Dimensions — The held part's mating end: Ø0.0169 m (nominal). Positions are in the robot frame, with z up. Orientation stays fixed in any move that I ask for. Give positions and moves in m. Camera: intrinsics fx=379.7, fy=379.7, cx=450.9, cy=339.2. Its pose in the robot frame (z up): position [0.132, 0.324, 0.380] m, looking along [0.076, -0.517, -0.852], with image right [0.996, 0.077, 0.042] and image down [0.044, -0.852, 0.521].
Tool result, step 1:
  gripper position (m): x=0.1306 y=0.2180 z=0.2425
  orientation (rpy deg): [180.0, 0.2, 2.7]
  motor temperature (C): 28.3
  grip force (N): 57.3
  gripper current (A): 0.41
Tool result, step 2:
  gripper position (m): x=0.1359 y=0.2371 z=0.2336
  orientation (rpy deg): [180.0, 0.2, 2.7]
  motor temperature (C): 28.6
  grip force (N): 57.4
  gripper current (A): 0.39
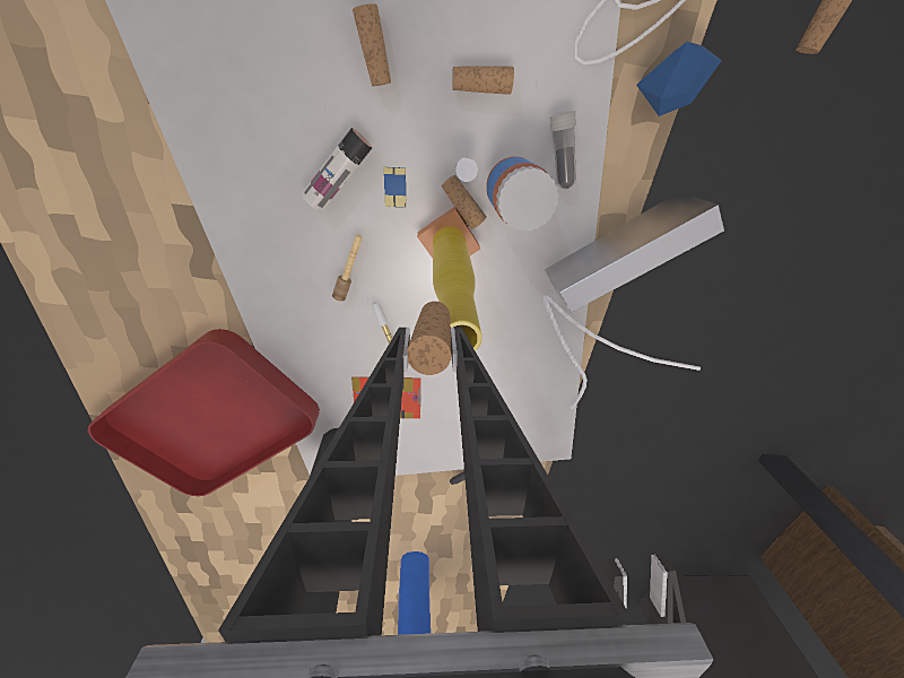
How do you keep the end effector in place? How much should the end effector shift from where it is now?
x=0.0000 y=0.0000 z=0.0000

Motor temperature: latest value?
28.6 C

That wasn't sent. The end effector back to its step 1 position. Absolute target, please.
x=0.1306 y=0.2180 z=0.2425

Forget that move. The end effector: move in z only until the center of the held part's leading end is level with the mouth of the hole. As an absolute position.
x=0.1359 y=0.2371 z=0.2316
